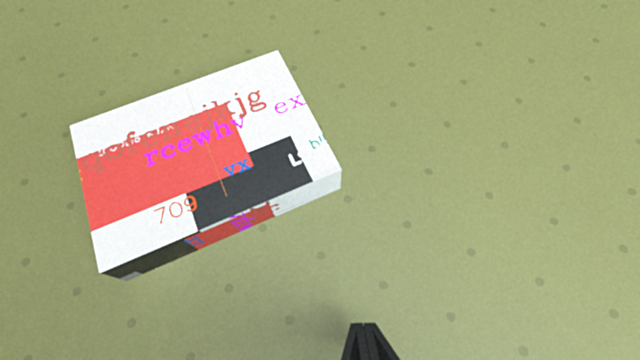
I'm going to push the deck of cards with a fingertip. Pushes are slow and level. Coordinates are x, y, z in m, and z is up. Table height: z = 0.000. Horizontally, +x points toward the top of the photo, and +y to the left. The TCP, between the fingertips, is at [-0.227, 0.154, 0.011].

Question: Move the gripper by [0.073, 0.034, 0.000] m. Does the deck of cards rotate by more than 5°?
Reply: Yes.
